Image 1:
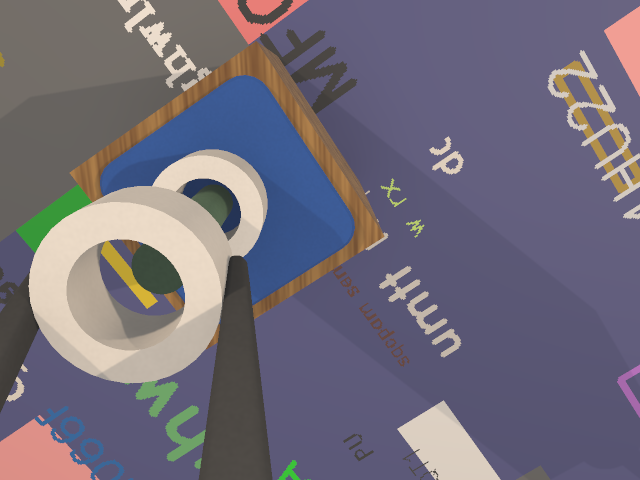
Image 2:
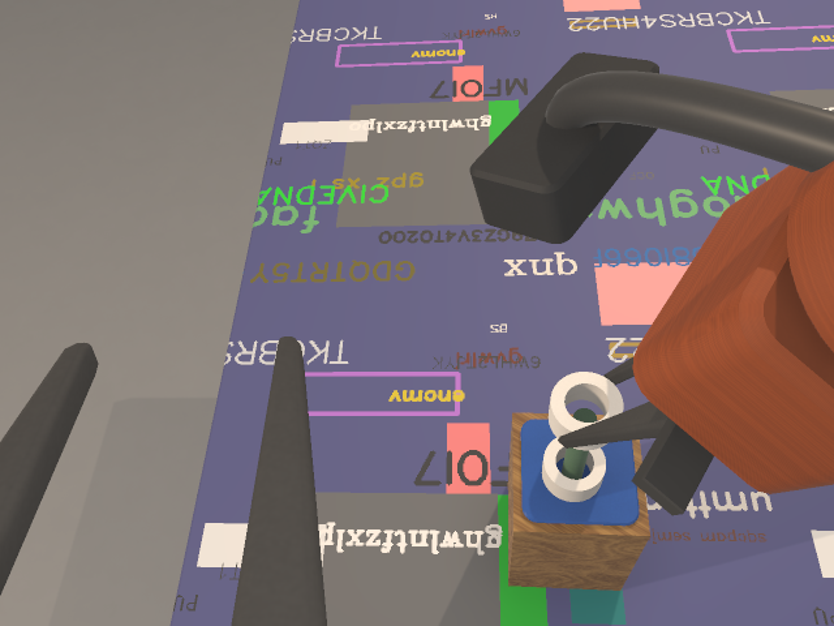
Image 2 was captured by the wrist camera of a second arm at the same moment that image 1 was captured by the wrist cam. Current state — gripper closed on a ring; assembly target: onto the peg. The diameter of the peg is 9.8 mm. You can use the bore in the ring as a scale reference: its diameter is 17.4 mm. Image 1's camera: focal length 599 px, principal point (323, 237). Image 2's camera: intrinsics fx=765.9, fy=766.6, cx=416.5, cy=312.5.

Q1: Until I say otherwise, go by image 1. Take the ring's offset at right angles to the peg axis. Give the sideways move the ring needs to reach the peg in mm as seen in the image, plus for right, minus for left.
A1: +1.1 mm
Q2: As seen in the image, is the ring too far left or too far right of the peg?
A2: Too far left
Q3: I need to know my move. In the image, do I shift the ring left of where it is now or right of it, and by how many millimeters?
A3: Right of it, 1.1 mm
